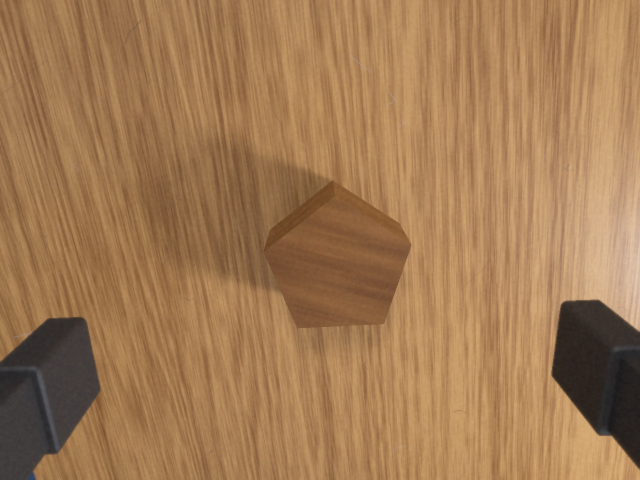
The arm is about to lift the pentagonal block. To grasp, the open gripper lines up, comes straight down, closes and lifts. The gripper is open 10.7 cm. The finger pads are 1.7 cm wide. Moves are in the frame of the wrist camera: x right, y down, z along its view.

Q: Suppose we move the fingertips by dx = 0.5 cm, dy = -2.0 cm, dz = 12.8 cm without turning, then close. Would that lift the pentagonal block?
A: Yes
